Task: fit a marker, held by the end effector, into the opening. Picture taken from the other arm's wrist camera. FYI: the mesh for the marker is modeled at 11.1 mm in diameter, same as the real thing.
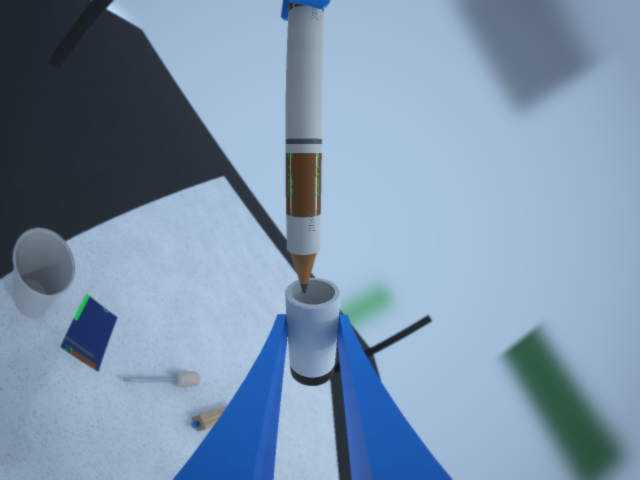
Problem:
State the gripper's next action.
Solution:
Tilt the marker's tail end 2.2° toward the viewer, pivoting on its leading end. Move the marker 3.1 mm to the right and 2.3 mm away from the viewer. Then push it straight in.

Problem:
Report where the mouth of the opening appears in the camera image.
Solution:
x=312, y=291

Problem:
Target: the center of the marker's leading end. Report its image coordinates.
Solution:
x=304, y=292

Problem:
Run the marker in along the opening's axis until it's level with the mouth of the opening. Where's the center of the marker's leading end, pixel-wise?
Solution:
x=304, y=294

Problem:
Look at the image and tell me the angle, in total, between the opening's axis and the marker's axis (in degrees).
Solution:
2.3°
